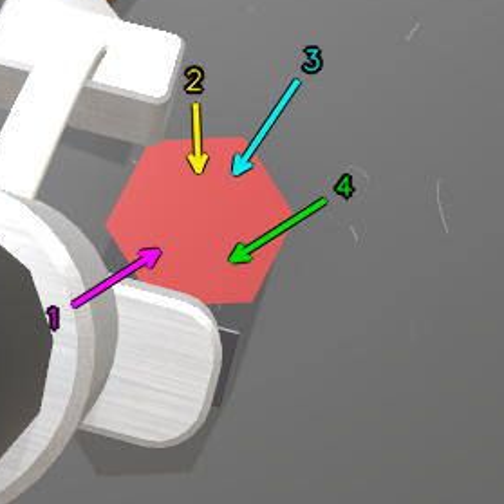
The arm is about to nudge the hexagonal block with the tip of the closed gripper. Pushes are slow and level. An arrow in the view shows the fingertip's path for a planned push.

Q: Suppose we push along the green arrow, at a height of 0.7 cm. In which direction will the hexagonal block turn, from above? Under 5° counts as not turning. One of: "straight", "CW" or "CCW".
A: CW
